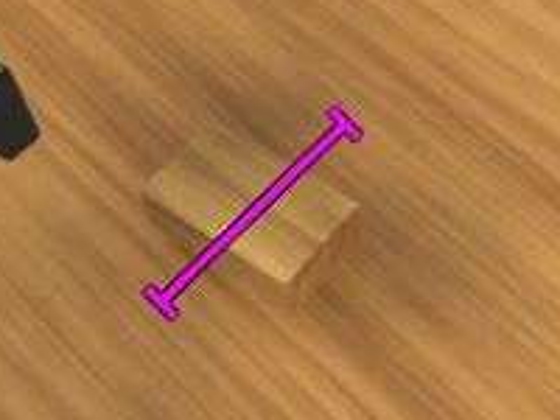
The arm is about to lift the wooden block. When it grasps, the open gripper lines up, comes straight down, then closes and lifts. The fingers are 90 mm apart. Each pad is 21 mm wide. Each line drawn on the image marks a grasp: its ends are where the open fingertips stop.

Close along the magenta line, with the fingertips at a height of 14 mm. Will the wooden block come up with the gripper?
Yes.
